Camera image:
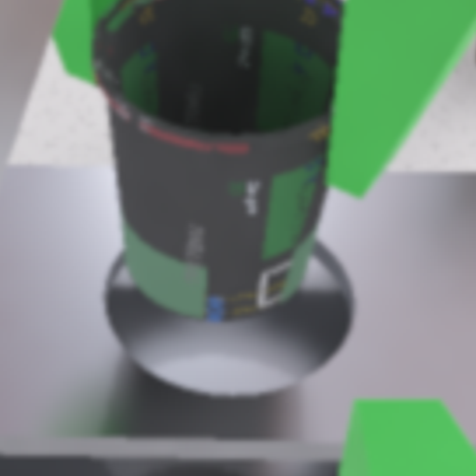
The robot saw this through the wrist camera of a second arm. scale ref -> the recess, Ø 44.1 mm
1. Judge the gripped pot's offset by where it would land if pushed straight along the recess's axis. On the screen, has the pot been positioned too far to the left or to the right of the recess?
It has been positioned too far to the left.
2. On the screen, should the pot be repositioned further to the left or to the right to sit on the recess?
It should be repositioned further to the right.
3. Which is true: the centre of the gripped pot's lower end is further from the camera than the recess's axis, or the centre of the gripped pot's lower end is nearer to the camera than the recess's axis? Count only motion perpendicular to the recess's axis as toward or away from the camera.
nearer
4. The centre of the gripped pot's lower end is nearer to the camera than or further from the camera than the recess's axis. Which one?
nearer
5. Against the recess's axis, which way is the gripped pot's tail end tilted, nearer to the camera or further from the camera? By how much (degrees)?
0 degrees
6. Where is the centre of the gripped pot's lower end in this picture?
[216, 253]
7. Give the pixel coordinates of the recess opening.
[228, 297]
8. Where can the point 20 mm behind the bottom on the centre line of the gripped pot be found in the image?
[223, 163]
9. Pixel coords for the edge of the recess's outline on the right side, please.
[354, 307]
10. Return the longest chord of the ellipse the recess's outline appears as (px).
251
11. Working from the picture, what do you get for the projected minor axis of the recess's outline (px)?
183
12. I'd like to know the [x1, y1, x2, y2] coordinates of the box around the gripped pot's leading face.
[125, 190, 308, 321]
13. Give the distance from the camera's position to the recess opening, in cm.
26.8 cm
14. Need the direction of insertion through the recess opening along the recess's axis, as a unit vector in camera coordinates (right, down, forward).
[0.01, 0.59, 0.80]
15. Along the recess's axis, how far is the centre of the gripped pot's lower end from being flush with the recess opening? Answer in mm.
13 mm
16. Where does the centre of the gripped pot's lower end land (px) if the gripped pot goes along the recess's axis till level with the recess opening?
[212, 305]
